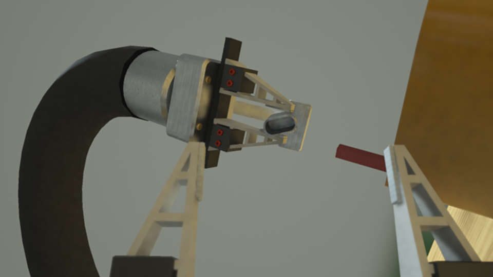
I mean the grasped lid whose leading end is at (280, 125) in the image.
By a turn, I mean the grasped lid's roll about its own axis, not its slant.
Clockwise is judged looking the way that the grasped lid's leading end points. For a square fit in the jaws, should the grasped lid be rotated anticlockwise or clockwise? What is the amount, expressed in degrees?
anticlockwise, 26 degrees
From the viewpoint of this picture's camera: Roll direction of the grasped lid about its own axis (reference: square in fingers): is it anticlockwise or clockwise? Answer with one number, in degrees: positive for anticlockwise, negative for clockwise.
26
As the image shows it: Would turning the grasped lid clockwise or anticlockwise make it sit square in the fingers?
clockwise
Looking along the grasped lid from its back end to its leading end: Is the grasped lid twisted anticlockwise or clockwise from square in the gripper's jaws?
clockwise
